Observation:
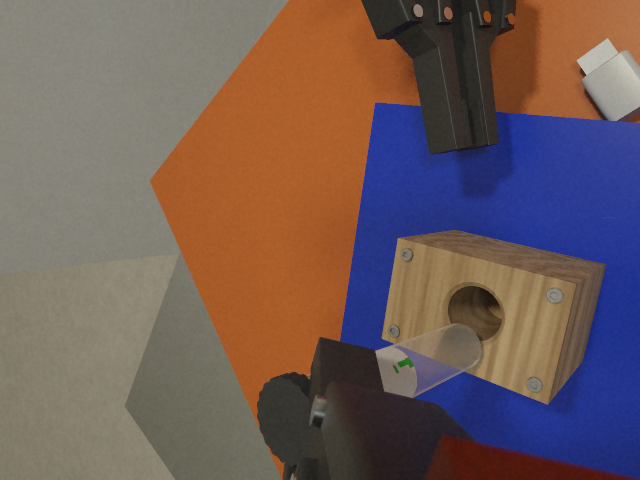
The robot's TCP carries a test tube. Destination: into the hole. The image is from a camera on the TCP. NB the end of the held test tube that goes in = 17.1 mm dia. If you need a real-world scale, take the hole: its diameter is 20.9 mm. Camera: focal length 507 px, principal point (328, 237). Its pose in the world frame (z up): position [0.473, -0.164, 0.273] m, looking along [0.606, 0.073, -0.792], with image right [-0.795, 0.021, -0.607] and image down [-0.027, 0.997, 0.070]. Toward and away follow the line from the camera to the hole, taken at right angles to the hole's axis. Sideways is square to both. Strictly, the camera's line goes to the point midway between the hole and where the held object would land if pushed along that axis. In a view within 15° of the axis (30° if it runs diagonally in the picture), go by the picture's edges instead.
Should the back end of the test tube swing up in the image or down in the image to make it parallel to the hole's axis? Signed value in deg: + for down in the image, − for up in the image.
4

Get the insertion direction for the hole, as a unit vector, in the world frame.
[0.00, 0.00, -1.00]

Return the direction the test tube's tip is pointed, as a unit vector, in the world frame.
[-0.07, 0.03, -1.00]

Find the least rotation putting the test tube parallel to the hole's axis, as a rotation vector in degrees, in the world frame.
[-1, -4, 0]

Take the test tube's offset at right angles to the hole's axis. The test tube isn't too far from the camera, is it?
Yes, it is.

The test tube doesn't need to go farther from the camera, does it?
No, it doesn't.

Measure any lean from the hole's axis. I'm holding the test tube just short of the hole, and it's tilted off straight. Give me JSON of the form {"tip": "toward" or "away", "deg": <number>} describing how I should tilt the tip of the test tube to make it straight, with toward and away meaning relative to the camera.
{"tip": "away", "deg": 3}

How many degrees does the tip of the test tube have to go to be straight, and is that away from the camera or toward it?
3°, away from the camera

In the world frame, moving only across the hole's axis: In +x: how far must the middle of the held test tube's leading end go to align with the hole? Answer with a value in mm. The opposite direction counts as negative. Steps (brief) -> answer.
Move down in the image ≈ -7.8 mm, along [-0.56, 0.83, 0.00]
Move away from the camera ≈ -9.6 mm, along [0.83, 0.56, 0.00]
x: -7.8 × -0.56 + -9.6 × 0.83 = -3.6 mm
So: -3.6

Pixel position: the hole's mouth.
(472, 314)

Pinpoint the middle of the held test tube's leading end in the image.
(460, 345)

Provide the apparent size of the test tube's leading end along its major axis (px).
43 px

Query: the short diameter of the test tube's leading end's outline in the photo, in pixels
36 px

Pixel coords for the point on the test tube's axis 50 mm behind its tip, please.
(382, 379)

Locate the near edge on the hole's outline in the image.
(495, 301)

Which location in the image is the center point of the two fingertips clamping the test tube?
(328, 404)

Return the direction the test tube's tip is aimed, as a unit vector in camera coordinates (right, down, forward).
[0.66, -0.04, 0.75]

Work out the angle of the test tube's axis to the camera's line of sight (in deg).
30°

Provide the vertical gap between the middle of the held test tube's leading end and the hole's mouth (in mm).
2.2 mm

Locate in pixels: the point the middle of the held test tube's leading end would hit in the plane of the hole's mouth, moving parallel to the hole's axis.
(463, 344)

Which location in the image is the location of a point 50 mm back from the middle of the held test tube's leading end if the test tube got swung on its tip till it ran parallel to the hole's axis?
(393, 386)
